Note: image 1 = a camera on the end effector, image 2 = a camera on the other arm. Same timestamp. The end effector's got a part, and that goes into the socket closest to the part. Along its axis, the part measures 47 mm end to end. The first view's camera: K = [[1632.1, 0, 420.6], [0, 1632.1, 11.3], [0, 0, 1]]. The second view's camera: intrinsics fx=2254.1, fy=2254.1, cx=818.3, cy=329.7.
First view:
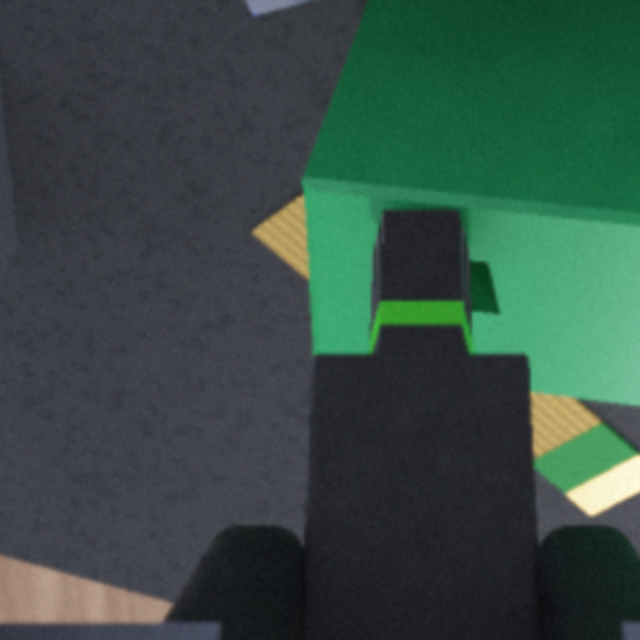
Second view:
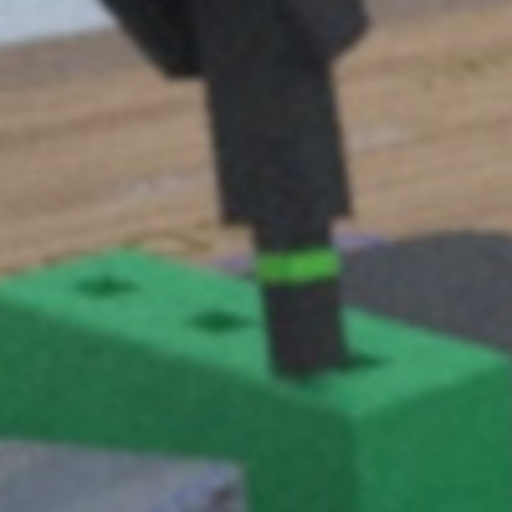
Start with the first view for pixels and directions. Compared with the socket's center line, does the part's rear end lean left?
no
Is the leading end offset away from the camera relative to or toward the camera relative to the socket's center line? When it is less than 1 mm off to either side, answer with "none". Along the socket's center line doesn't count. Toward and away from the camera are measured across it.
toward
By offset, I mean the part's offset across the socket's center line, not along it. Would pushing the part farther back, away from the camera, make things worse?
No
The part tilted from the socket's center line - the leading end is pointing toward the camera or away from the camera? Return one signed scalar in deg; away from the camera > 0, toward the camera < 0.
-2
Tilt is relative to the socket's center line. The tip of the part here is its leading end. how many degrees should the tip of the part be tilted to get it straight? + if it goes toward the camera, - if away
-2°
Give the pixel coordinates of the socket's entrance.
[447, 283]
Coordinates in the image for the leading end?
[421, 229]
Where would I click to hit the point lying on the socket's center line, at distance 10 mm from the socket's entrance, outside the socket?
[423, 382]
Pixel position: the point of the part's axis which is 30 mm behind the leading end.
[421, 604]
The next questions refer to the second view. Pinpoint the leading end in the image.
[308, 372]
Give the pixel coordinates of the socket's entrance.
[345, 361]
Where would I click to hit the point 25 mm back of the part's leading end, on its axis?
[269, 93]
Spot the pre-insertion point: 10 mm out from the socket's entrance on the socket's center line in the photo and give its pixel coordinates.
[337, 256]
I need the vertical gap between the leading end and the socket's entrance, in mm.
0.8 mm
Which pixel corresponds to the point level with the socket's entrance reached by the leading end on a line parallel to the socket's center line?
[308, 381]
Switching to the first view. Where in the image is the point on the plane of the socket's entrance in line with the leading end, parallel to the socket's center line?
[423, 222]
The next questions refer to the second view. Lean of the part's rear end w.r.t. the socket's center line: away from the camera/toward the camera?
away
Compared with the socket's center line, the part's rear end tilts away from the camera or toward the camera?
away
